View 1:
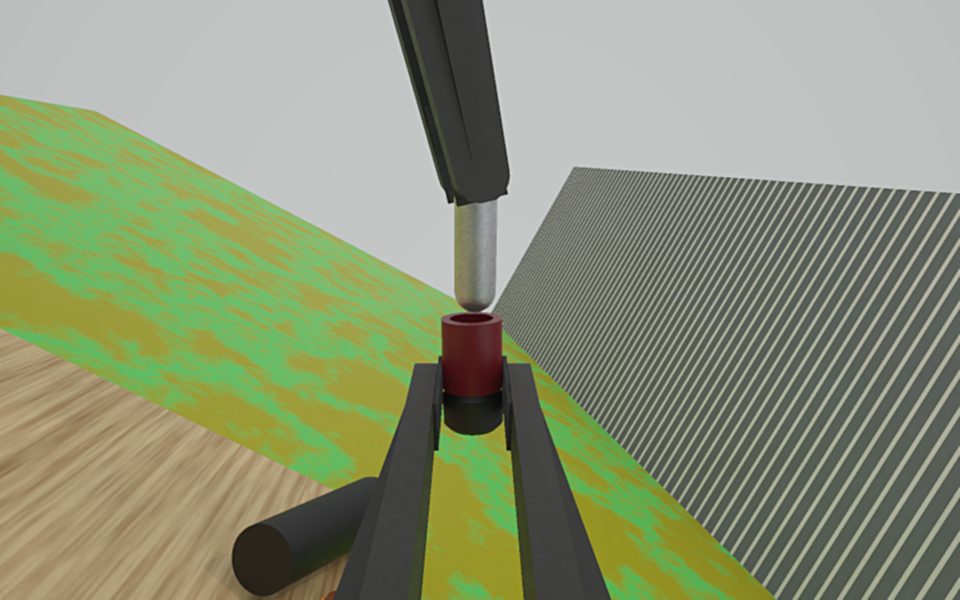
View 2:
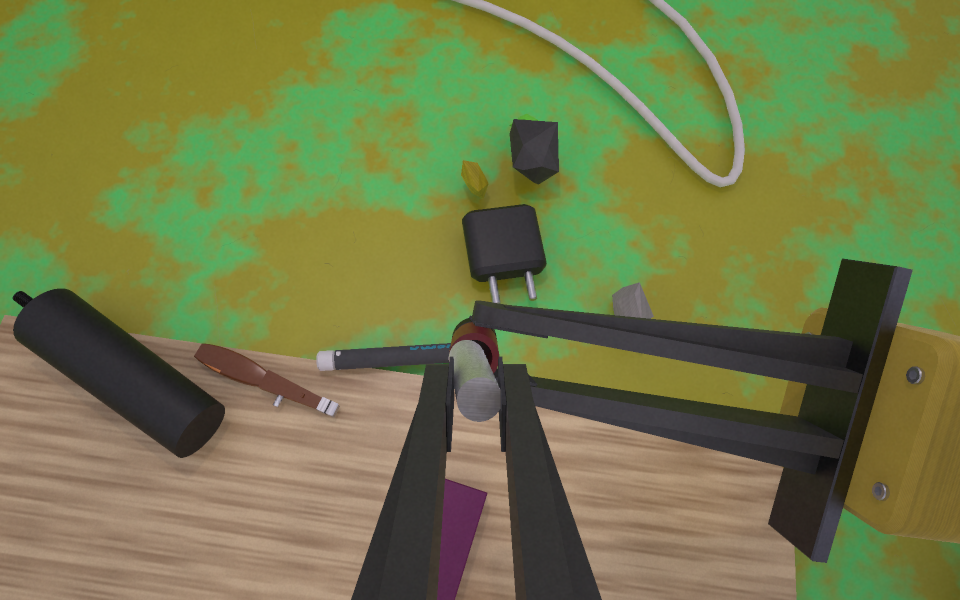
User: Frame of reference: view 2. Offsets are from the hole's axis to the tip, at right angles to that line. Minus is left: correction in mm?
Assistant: 2.2 mm

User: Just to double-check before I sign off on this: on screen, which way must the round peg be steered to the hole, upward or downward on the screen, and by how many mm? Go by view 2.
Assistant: Downward, 1.2 mm

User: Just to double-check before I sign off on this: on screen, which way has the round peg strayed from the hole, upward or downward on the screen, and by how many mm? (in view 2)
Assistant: Upward, 1.2 mm

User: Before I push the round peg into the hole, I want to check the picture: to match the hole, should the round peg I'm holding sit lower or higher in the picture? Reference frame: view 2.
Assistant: lower

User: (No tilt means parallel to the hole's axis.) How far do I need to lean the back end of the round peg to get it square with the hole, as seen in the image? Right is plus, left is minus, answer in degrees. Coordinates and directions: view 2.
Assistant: -5°

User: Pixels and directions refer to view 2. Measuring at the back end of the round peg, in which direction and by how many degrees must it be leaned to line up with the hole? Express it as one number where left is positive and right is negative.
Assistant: +5°

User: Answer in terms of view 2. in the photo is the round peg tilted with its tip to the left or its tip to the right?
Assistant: left
